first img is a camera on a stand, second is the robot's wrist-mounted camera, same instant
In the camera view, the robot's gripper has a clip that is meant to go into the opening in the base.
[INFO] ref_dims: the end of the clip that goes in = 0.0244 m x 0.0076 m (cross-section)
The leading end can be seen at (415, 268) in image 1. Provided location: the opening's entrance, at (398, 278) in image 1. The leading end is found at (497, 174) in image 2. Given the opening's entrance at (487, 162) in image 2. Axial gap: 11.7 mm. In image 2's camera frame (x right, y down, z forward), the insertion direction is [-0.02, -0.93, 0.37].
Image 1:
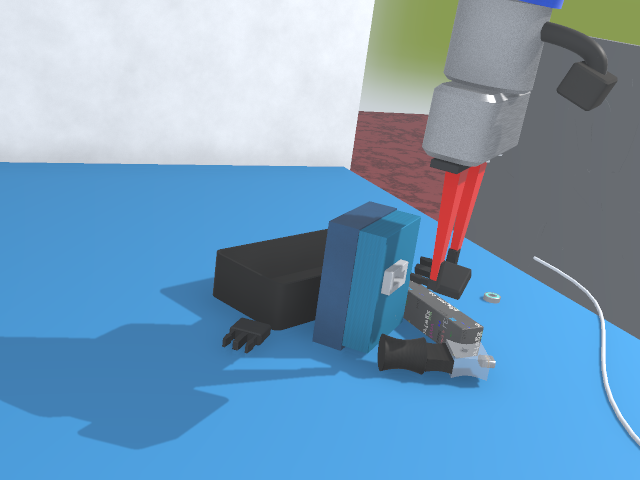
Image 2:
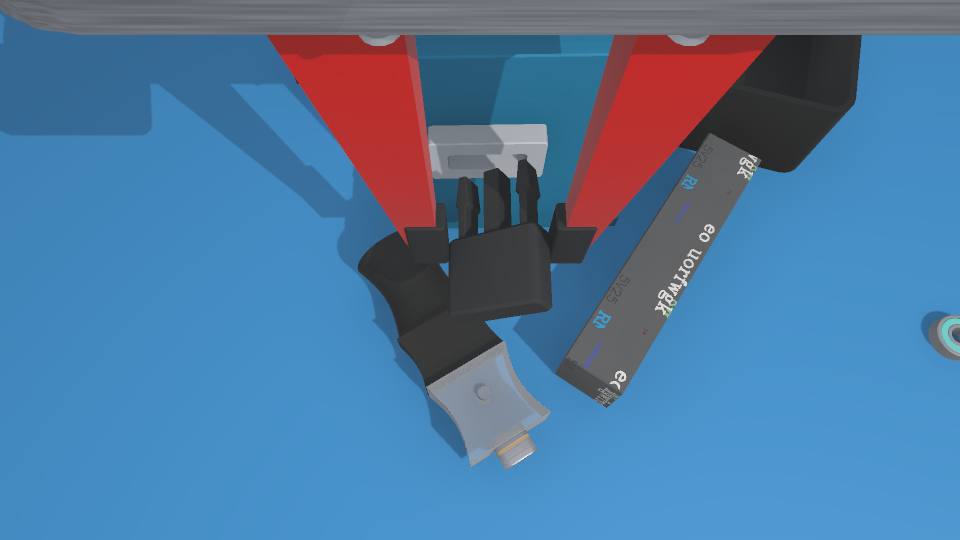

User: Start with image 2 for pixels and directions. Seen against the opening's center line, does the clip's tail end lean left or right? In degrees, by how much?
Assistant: Left, 1°

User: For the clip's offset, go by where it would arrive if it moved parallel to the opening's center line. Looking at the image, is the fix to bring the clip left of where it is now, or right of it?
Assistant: The fix is to bring it left.

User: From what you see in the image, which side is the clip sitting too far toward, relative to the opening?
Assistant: The right

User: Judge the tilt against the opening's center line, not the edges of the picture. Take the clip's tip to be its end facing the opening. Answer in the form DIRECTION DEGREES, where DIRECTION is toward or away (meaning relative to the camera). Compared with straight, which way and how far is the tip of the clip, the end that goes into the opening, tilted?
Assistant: toward 2

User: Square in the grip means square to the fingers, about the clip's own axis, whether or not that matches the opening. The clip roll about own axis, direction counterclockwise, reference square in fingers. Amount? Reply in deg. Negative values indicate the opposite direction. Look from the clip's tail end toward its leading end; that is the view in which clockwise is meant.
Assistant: 30

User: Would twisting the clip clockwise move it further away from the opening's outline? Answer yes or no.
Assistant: No

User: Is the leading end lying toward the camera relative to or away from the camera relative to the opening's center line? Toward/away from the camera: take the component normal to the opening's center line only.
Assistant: Toward
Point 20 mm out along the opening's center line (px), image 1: (421, 285)
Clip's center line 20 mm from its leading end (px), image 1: (438, 275)
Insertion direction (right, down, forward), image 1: [-0.89, -0.25, 0.38]
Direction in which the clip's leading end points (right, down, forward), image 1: [-0.87, -0.29, 0.39]
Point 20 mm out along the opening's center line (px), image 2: (489, 218)
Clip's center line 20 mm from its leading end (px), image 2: (497, 236)
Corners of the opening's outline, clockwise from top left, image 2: (447, 155), (527, 154), (525, 168), (448, 169)
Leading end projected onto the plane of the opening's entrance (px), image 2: (495, 140)
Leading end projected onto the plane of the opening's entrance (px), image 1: (402, 264)

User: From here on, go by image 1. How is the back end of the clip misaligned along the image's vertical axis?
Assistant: Tilted down

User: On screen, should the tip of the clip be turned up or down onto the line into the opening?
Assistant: down
